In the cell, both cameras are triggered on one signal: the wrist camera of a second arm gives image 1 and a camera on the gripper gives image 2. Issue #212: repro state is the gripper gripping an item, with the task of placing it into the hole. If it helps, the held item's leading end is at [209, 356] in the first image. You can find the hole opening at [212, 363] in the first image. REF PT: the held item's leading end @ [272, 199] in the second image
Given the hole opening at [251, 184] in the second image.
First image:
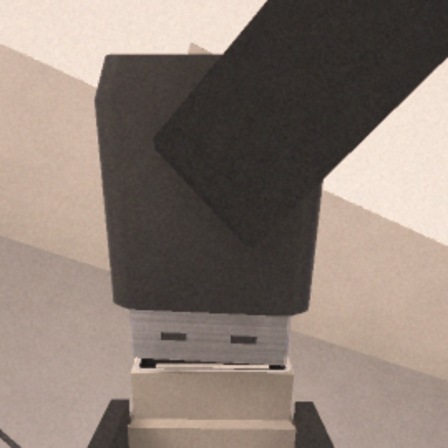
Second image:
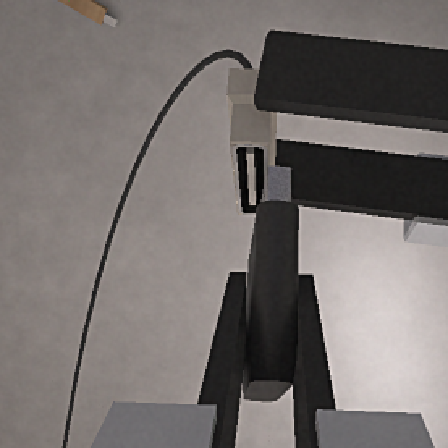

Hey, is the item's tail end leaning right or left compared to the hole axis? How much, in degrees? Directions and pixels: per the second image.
0°

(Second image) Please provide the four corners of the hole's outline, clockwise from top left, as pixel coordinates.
[235, 146], [263, 147], [263, 213], [241, 213]

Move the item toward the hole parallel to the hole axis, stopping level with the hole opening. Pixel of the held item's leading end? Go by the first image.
[209, 374]

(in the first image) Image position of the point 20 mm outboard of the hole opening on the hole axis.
[213, 276]

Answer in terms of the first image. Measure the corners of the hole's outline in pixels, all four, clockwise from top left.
[142, 356], [282, 357], [286, 370], [138, 368]

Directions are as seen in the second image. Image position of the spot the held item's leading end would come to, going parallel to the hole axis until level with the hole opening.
[272, 186]

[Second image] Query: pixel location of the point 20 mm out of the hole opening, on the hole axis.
[247, 248]

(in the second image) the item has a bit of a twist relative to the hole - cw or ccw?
cw

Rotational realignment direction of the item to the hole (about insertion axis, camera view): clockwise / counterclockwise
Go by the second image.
counterclockwise

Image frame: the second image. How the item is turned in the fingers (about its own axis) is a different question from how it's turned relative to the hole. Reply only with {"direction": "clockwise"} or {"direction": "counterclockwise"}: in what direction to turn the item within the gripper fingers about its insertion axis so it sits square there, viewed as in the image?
{"direction": "counterclockwise"}

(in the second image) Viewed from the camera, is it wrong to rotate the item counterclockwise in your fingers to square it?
No

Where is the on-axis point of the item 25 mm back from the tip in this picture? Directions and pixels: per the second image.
[269, 284]

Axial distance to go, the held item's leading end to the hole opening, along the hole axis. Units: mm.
4.5 mm
